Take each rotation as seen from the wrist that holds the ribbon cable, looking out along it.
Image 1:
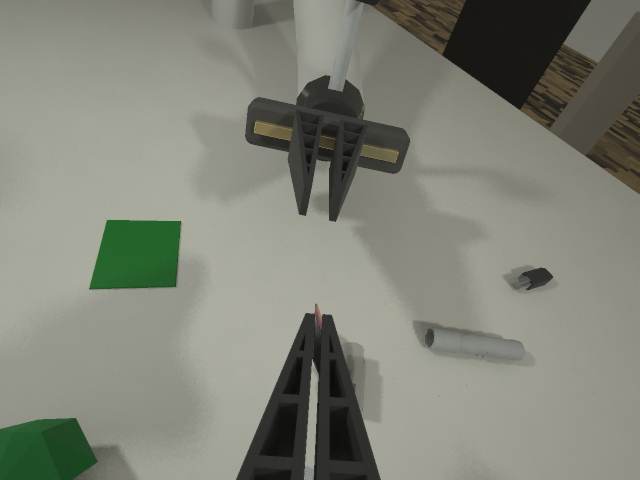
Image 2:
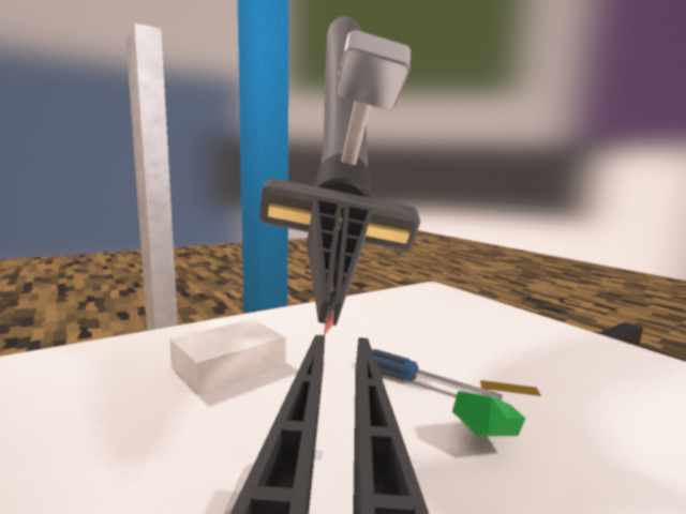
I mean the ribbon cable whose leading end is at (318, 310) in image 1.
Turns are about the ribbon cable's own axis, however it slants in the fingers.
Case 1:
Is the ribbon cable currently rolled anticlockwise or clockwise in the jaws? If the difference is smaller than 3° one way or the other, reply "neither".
anticlockwise
